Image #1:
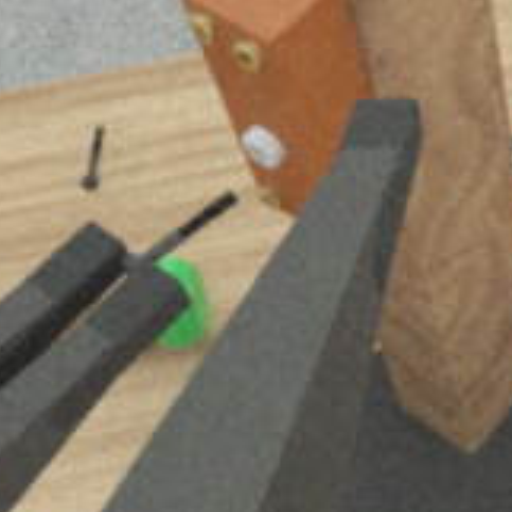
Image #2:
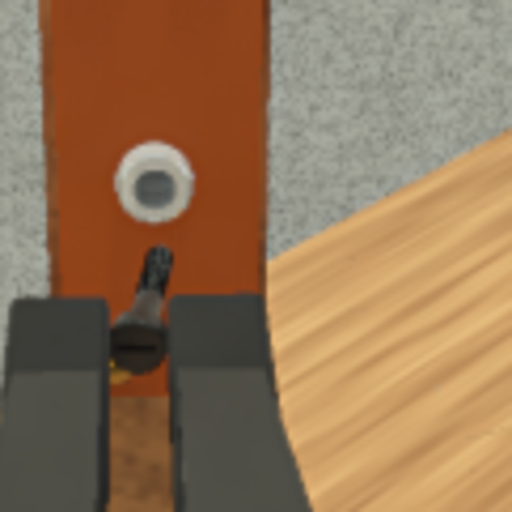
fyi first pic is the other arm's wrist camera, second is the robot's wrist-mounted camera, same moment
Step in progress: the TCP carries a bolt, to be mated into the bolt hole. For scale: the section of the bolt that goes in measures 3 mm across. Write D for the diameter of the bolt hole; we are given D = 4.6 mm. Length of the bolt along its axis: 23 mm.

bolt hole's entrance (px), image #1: (257, 153)
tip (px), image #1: (233, 196)
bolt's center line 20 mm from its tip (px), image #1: (144, 261)
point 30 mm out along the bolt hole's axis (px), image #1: (137, 267)
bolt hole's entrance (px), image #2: (154, 190)
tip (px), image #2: (159, 258)
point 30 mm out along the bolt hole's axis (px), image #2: (159, 319)
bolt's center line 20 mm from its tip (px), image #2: (139, 334)
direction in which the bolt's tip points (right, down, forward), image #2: [0.10, -0.41, 0.91]
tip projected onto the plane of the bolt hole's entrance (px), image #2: (158, 226)
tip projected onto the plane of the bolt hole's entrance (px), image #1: (263, 167)

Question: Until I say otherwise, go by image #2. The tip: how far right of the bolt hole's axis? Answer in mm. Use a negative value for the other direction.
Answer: 0.2

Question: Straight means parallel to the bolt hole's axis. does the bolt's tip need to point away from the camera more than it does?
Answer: no

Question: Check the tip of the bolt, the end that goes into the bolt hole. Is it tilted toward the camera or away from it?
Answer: Away from it

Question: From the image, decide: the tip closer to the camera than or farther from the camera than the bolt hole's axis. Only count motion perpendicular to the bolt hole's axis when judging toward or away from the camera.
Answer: farther

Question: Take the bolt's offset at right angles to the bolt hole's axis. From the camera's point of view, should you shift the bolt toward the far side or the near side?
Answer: The near side

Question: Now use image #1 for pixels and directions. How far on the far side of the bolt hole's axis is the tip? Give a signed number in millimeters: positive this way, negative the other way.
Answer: 3.2
